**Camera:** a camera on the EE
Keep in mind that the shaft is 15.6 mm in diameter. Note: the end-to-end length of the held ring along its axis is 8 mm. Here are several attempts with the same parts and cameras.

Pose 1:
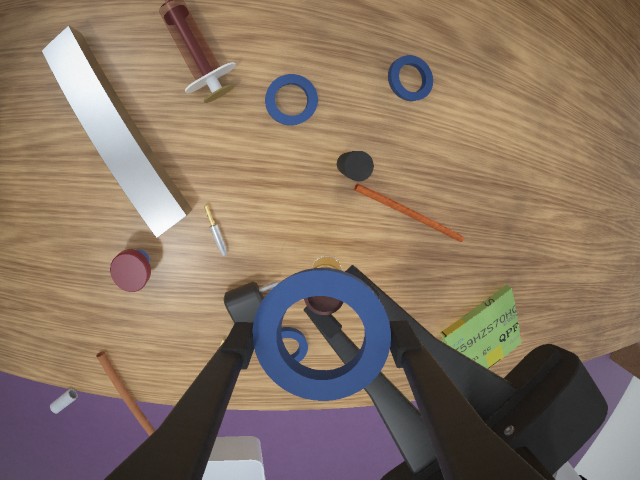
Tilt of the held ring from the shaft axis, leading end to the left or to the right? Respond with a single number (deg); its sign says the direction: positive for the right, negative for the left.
3

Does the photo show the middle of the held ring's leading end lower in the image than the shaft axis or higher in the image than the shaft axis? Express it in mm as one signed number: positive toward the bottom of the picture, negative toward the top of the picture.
8.6

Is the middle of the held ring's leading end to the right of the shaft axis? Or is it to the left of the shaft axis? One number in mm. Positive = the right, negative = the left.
-0.1

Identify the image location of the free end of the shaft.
[324, 295]

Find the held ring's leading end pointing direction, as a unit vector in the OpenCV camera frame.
[0.08, -0.02, 1.00]

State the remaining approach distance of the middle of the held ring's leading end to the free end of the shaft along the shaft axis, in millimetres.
Can't tell exactly from nearly end-on: roughly 6 to 19 mm. A side view would settle it.

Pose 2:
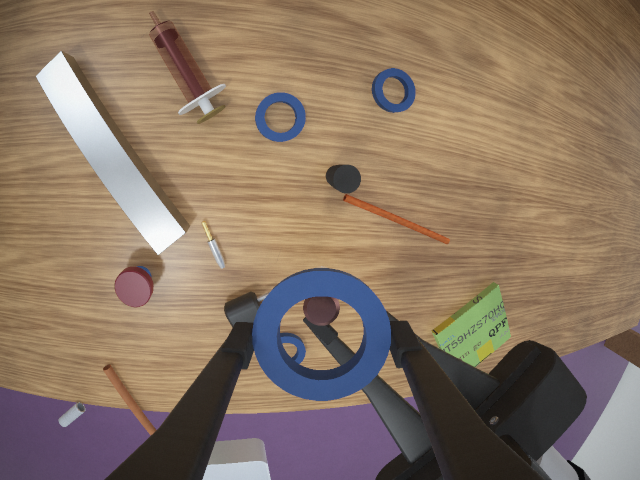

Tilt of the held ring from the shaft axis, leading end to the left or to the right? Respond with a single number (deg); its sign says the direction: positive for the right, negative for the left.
0

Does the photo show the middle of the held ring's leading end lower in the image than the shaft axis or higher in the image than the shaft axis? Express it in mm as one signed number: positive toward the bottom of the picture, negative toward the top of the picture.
0.0

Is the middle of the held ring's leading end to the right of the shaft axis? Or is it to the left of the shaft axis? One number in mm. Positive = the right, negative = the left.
0.0

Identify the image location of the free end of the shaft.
[321, 309]

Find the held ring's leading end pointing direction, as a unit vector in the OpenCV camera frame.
[0.00, -0.03, 1.00]

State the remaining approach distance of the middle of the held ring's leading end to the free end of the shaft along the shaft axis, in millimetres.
Can't tell exactly from nearly end-on: roughly 20 to 35 mm. A side view would settle it.

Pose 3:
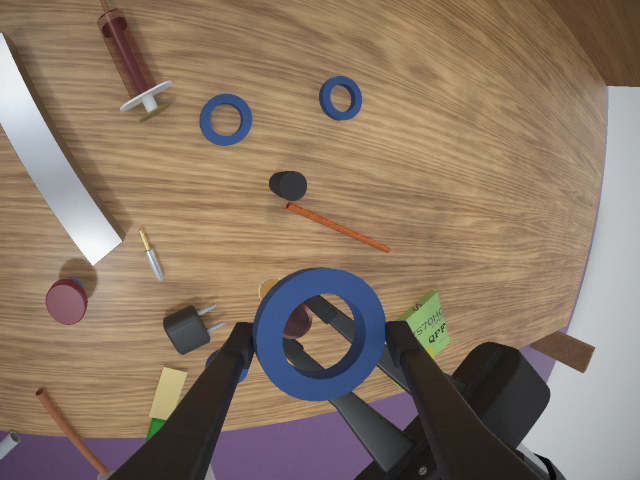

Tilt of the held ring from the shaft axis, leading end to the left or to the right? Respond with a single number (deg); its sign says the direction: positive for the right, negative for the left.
-7

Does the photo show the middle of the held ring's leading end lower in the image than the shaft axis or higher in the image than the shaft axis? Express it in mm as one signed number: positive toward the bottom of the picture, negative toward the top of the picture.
-1.3

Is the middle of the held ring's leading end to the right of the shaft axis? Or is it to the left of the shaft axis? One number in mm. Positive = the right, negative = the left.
4.1

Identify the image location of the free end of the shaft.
[293, 321]

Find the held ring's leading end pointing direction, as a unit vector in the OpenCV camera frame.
[-0.35, 0.04, 0.94]

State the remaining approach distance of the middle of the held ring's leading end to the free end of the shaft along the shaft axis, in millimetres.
22.3 mm

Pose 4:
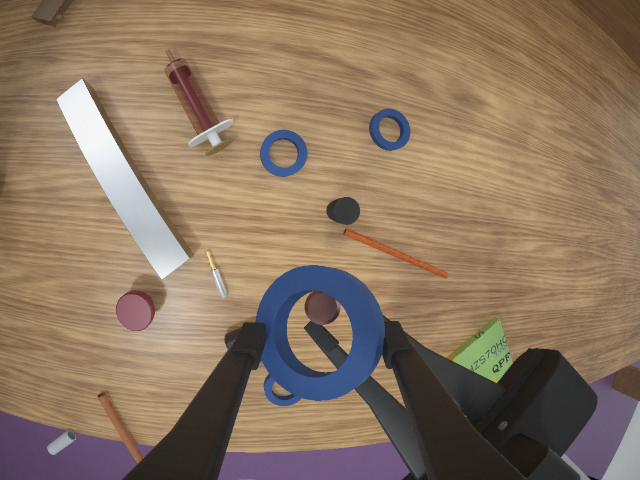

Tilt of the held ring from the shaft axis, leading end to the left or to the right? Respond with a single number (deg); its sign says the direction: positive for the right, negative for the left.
26

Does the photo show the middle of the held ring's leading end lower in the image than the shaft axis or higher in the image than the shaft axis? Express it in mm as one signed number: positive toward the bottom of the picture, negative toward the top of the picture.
6.4

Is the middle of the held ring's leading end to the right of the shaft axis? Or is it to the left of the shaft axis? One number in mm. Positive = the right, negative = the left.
-0.2

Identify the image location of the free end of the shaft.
[322, 307]

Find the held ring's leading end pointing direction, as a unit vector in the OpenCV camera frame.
[0.45, 0.15, 0.88]

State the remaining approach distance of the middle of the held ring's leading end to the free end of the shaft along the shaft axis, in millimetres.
Can't tell exactly from nearly end-on: roughly 21 to 36 mm. A side view would settle it.

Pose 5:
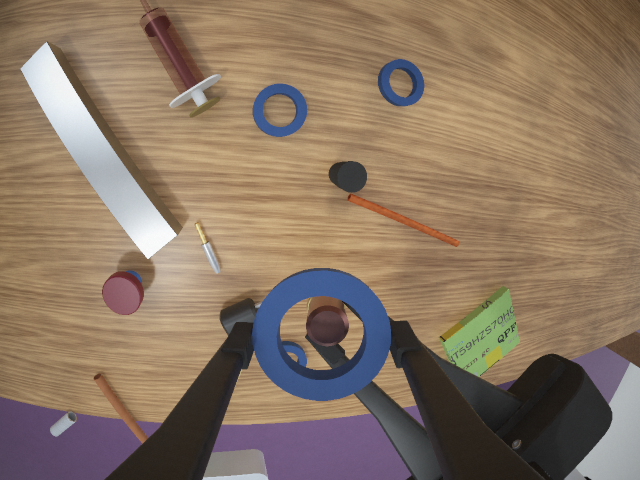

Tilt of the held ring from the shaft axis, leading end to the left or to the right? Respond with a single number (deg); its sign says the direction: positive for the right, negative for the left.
0

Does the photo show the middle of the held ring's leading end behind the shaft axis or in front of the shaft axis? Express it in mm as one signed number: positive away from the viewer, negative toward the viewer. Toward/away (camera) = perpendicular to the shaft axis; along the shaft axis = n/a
-1.8

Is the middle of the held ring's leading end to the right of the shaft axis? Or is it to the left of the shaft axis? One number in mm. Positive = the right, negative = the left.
-2.0

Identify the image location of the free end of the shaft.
[327, 327]

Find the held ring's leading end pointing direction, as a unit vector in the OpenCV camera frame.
[0.00, -0.03, 1.00]

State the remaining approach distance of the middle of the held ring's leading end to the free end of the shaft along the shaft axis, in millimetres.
11.1 mm
